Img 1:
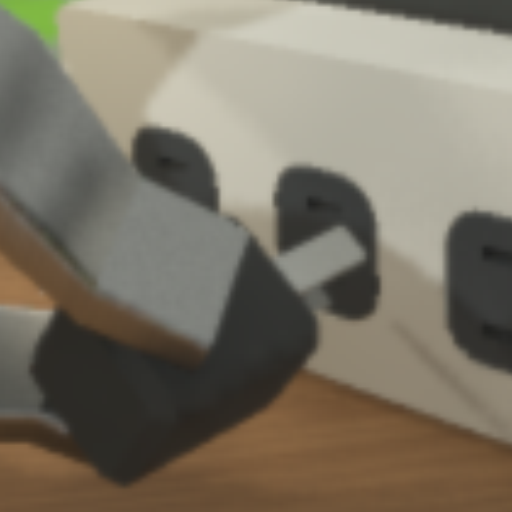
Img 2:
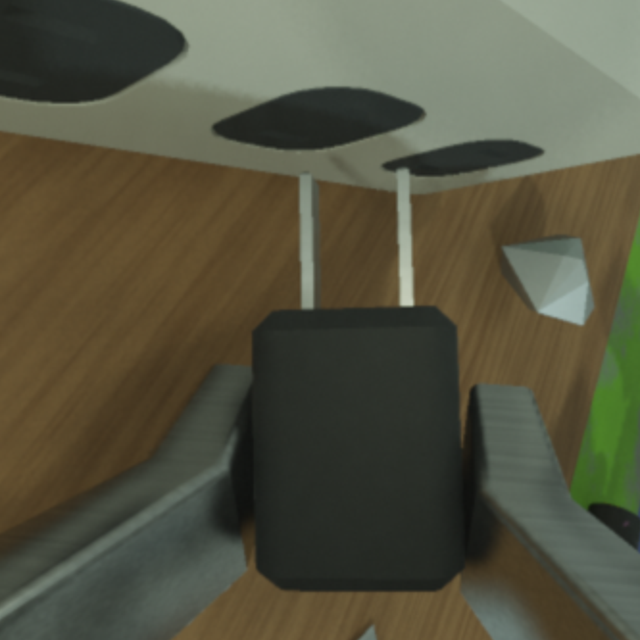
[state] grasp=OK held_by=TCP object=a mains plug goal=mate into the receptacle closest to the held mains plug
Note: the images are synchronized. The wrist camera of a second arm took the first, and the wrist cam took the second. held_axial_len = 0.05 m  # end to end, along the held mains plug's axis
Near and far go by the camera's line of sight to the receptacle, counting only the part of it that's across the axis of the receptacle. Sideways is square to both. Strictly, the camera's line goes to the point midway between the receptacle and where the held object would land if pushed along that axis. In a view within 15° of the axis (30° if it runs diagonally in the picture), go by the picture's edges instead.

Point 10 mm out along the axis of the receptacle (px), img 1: (286, 268)
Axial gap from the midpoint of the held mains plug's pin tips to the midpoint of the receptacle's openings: 5.7 mm
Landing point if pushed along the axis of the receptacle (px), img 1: (357, 252)
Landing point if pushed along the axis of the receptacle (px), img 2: (353, 133)
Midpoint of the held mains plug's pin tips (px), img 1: (336, 266)
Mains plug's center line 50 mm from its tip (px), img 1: (88, 391)

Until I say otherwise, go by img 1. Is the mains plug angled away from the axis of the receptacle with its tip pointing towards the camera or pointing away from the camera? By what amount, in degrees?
Towards, 2.3 degrees
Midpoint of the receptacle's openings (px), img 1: (325, 244)
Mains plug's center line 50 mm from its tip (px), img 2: (365, 555)

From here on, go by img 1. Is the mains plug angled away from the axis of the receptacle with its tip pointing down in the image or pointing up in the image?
Down

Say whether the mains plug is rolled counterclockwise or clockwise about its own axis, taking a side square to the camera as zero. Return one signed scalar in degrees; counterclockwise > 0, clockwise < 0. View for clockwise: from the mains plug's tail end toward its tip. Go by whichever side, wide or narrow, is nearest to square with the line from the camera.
17.6

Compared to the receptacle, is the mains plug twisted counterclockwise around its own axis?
No

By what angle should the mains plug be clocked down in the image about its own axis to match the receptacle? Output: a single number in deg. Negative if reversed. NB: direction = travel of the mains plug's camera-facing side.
-36.9
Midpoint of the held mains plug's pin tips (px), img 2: (356, 175)
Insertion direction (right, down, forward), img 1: [0.73, -0.30, 0.62]

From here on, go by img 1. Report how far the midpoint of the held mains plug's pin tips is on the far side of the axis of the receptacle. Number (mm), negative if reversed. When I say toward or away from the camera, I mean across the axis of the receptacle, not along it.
-5.3

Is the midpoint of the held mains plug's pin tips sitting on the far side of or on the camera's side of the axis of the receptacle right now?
Camera's side
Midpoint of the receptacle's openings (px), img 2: (317, 125)

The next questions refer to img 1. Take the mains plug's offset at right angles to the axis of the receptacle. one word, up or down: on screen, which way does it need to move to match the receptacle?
up

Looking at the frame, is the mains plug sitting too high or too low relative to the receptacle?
Too low

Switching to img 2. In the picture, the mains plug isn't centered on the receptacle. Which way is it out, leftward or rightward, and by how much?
Rightward, 4.7 mm
